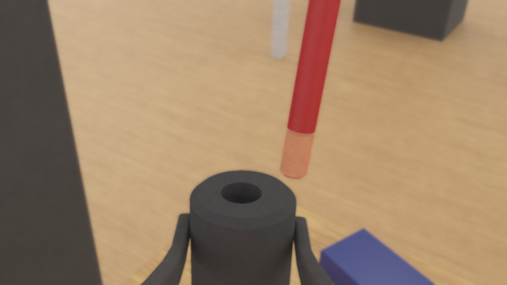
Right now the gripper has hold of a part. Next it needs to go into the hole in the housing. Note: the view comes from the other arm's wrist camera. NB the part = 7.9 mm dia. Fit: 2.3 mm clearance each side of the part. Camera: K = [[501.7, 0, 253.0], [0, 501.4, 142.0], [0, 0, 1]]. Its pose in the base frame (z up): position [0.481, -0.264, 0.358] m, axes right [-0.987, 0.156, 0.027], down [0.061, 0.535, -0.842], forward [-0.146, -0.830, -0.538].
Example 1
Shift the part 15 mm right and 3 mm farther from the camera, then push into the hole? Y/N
No. That move goes the wrong way. Tilt the part's rear end 6 degrees left and 4 degrees closer to the camera, pivoting on its leading end. Move the part 15 mm left and 3 mm farther from the camera. Then slide it straight in.
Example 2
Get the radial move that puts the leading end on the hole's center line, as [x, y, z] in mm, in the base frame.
[13.7, -6.5, -0.4]
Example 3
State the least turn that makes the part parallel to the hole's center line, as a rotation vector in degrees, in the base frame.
[-3, 6, 1]
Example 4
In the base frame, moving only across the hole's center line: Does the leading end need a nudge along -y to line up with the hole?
yes
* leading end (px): (292, 174)
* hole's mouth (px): (241, 192)
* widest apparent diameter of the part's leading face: 21 px
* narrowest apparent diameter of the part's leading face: 8 px
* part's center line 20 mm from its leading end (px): (304, 108)
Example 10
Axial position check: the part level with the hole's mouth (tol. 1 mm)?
no
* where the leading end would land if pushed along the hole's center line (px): (290, 201)
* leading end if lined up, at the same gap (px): (242, 166)
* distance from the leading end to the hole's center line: 15 mm
